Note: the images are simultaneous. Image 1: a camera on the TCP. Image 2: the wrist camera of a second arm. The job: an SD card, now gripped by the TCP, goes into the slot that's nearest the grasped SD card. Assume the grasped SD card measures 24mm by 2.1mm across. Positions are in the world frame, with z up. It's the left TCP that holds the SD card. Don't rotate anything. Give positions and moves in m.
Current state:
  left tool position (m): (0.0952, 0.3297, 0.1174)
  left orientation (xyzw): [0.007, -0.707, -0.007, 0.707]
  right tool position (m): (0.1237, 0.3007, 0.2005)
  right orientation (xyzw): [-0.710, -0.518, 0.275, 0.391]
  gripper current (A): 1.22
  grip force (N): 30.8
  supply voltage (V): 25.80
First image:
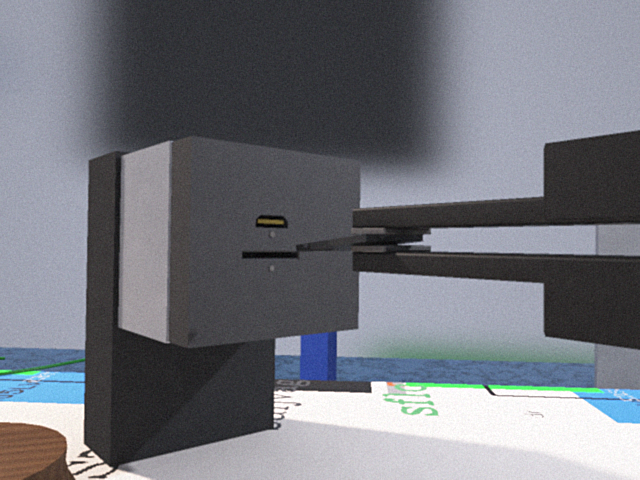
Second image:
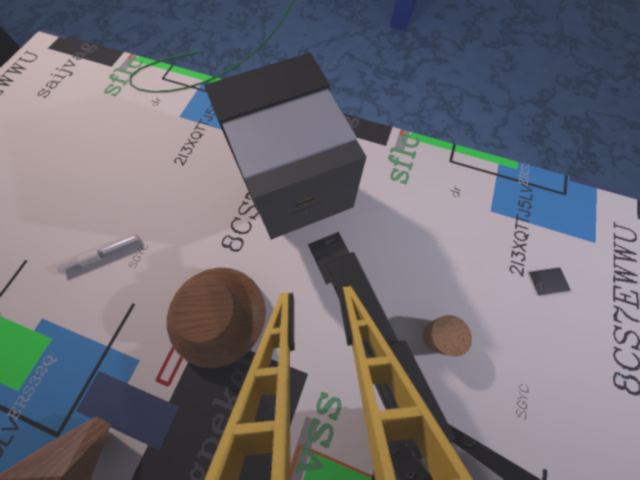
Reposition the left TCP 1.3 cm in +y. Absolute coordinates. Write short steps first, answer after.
Now at (0.0952, 0.3297, 0.1174)
Move by (0.0000, 0.0130, 0.0000)
x: 0.0952 + 0.0000 = 0.0952
y: 0.3297 + 0.0130 = 0.3427
z: 0.1174 + 0.0000 = 0.1174
Answer: (0.0952, 0.3427, 0.1174)

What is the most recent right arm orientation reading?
[-0.710, -0.518, 0.275, 0.391]
